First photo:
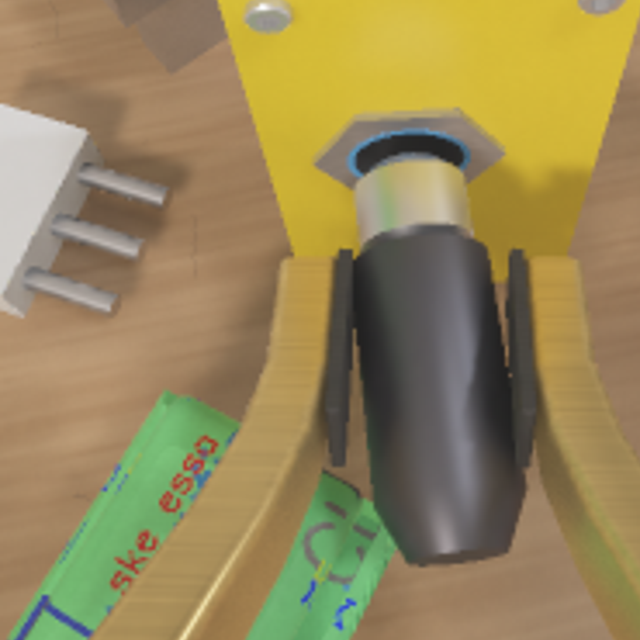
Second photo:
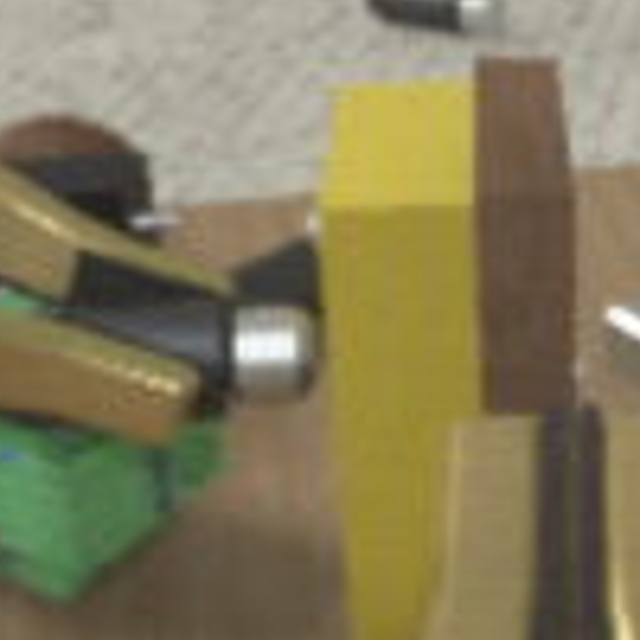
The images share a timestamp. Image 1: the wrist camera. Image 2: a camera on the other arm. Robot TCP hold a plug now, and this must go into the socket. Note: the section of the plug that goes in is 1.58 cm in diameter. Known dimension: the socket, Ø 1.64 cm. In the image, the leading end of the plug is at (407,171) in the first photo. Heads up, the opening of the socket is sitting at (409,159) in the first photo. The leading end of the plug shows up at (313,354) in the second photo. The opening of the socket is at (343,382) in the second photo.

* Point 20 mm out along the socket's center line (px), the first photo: (416,287)
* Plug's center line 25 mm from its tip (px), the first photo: (429,340)
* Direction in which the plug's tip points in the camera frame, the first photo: [-0.11, -0.89, 0.44]
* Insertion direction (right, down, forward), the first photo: [-0.05, -0.90, 0.44]
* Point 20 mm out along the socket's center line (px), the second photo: (219,386)
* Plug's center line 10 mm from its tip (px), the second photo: (250,358)
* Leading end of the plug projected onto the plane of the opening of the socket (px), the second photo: (341,353)
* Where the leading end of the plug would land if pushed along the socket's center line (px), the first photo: (405,143)
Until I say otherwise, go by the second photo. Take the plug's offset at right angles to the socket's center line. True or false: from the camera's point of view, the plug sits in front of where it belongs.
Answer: True
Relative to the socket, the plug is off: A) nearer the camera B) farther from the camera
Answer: A
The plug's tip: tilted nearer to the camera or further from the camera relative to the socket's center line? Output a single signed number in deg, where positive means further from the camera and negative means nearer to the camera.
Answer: +3.3
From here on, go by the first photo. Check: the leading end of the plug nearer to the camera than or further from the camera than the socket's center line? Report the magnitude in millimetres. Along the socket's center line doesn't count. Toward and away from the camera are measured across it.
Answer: 5 mm nearer
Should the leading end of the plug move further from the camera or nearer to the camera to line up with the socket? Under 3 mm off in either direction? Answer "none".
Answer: Further
